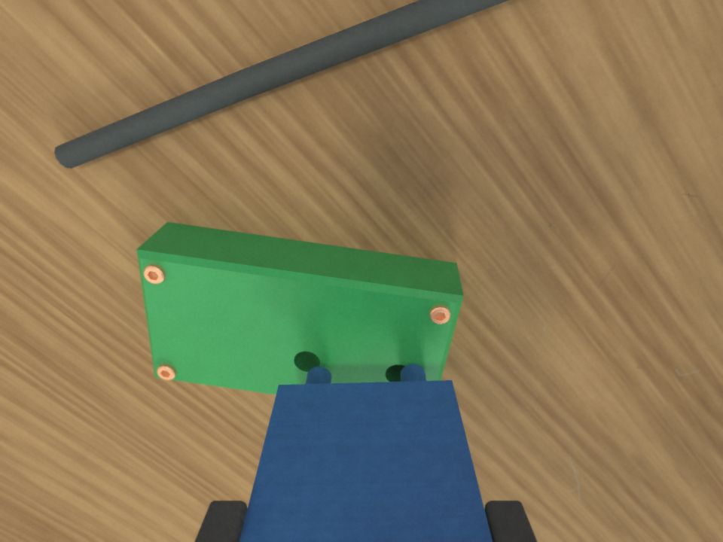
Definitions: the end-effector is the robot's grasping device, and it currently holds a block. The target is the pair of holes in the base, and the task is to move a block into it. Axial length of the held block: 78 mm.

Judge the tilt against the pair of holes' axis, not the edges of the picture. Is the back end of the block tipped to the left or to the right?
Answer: right
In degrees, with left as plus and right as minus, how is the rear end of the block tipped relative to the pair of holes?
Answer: -4°
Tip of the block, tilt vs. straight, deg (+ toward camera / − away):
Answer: -3°
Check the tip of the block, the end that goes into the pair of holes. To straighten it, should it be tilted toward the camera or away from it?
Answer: Toward the camera
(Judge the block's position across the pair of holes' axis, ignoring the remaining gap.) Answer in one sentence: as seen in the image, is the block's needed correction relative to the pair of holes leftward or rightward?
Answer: Its needed correction is leftward.
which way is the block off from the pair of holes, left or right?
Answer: right
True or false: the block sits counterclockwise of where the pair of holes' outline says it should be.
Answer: True.
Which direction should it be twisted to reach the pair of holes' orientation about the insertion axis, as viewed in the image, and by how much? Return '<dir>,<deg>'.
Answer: clockwise,9
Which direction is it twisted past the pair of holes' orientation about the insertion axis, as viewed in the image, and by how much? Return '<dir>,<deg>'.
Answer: counterclockwise,9
